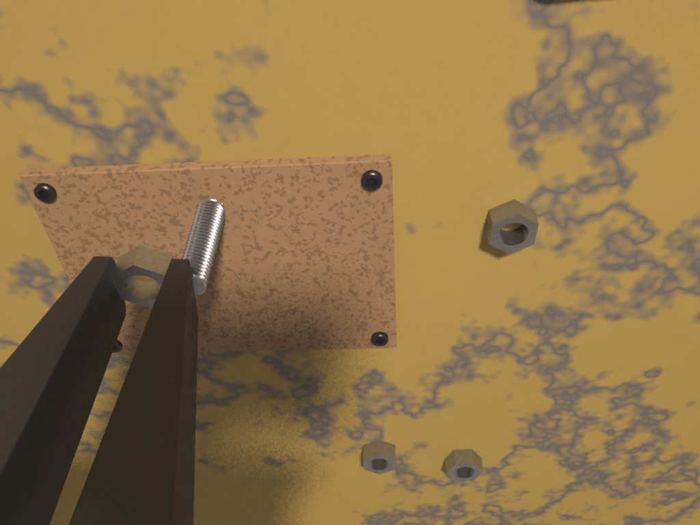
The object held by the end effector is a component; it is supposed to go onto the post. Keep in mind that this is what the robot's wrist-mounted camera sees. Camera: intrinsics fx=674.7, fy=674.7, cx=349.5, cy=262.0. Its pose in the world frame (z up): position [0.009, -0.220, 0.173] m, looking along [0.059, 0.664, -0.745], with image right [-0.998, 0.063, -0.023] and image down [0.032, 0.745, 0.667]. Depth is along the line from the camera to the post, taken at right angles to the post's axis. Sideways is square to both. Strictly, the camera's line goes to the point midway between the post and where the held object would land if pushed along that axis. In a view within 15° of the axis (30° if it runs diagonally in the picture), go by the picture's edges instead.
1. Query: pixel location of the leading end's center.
(150, 266)
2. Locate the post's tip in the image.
(190, 286)
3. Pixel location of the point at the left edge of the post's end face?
(174, 281)
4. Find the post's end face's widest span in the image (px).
32 px
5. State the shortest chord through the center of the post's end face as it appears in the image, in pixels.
22 px
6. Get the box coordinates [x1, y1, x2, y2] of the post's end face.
[174, 274, 205, 297]
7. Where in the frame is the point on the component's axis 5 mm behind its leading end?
(145, 281)
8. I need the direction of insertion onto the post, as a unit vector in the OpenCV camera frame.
[0.02, -0.67, 0.75]
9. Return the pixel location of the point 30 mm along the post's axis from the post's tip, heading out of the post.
(161, 383)
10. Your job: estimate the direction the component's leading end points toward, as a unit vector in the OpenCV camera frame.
[0.03, -0.72, 0.70]
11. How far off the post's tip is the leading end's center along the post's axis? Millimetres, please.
3.2 mm
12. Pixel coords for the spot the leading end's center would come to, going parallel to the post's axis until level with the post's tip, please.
(153, 257)
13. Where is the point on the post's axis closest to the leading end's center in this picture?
(187, 295)
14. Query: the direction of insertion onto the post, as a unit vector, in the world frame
[0.00, 0.00, -1.00]
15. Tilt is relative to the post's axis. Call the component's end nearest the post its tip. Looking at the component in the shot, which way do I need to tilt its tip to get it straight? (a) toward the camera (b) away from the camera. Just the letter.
b
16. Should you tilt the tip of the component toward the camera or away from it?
away
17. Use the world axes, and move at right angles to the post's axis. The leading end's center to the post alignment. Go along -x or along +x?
-x
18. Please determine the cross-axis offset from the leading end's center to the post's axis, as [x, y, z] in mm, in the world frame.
[-6.5, 9.8, 0.0]
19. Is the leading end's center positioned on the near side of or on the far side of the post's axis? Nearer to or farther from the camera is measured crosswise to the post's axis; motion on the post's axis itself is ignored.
Near side
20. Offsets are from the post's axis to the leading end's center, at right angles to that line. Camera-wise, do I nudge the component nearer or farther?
farther
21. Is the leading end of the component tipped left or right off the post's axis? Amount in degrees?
Left, 1°
